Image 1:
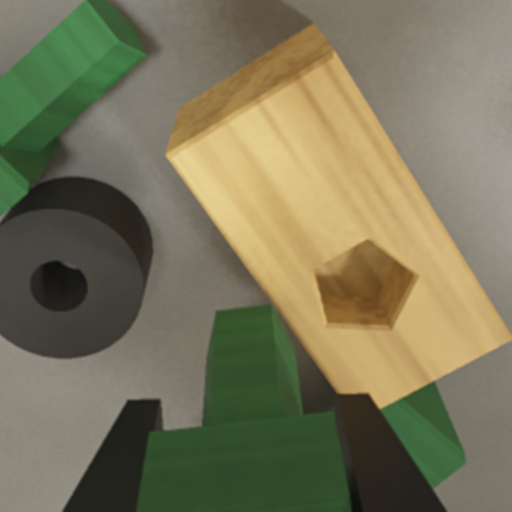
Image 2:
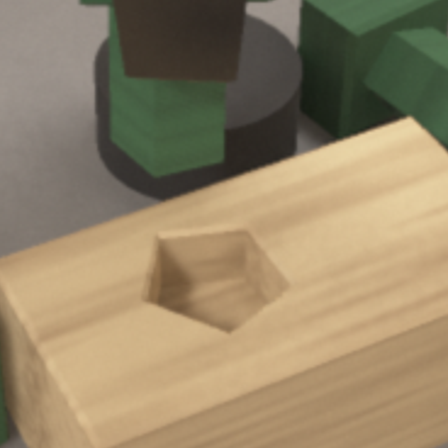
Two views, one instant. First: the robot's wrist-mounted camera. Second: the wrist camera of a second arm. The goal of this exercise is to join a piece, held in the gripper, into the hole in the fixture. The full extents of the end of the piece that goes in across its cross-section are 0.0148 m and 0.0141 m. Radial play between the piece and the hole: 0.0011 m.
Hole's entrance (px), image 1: (362, 288)
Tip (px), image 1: (248, 340)
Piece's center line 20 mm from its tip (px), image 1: (251, 437)
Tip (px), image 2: (171, 138)
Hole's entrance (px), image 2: (214, 272)
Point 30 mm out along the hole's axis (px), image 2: (219, 73)
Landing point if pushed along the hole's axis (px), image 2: (171, 162)
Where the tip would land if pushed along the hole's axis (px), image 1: (247, 324)
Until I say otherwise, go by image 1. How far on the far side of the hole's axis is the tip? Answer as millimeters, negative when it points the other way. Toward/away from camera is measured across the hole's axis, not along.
+3.4
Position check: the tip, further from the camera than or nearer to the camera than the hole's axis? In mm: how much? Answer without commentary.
3.4 mm further
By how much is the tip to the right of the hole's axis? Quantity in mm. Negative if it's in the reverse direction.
-20.4
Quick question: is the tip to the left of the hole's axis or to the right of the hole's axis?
Left
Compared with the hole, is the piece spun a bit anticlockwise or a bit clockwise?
clockwise
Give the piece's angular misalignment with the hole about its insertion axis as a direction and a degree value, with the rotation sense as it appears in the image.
clockwise 25 deg
